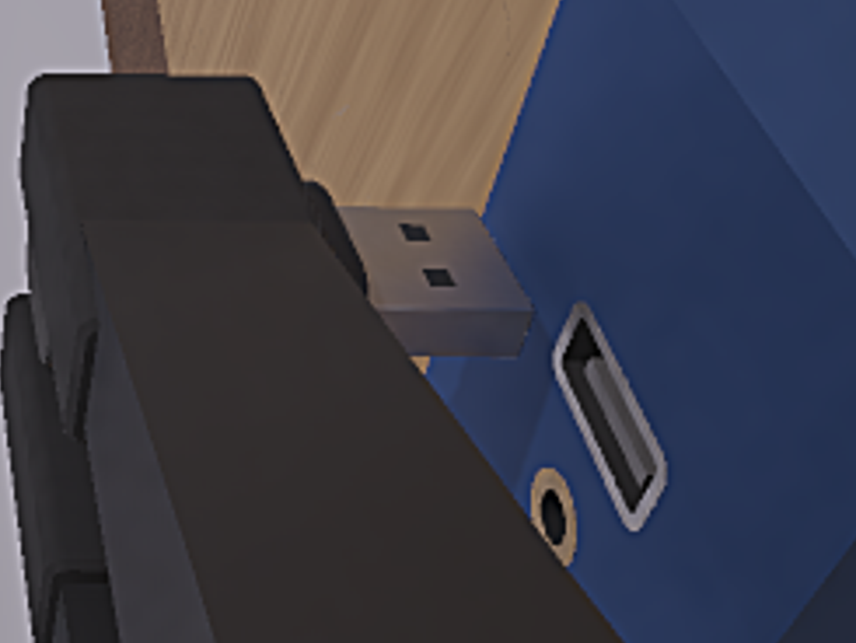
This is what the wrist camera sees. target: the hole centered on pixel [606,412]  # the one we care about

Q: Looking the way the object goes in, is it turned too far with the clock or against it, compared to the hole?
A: Against it
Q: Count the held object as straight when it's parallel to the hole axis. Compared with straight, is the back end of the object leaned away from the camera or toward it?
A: Toward the camera
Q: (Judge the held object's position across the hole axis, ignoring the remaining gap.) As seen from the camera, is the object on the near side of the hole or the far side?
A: far
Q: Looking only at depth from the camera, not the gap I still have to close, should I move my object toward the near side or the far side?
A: Toward the near side.
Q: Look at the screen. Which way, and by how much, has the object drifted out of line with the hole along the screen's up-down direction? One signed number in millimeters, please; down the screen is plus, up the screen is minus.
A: -9 mm
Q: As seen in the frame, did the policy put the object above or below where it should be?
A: Above
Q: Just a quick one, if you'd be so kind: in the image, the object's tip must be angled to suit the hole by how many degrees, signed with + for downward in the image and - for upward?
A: -2°
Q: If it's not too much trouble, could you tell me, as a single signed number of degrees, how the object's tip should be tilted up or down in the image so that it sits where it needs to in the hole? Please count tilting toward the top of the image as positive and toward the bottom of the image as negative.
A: +2°
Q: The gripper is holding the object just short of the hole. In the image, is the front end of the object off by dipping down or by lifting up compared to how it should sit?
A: down
